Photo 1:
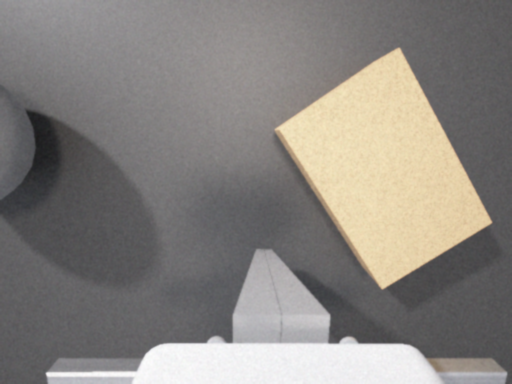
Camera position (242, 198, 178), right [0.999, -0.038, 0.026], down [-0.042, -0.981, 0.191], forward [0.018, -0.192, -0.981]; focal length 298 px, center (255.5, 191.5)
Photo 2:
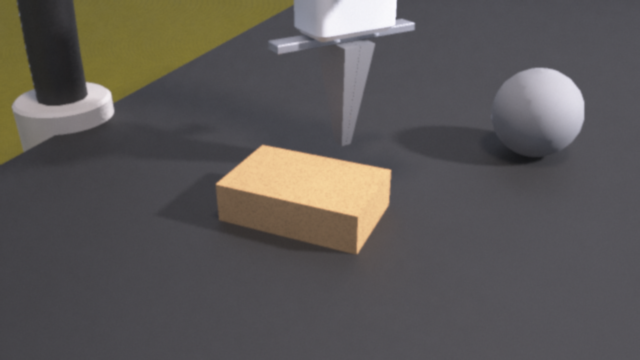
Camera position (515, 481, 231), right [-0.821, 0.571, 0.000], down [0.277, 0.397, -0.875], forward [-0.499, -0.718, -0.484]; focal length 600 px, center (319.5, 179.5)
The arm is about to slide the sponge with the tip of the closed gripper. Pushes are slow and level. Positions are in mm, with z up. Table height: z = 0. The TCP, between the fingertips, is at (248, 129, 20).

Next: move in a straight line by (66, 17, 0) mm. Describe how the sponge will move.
It slides, and turns counterclockwise by about 20° (seen from above).

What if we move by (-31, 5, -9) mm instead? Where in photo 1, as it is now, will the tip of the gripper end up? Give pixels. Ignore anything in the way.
(210, 245)

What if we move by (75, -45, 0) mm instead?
(390, 322)

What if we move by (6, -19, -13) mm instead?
(273, 276)

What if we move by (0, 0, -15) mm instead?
(262, 247)

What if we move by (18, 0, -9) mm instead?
(293, 249)
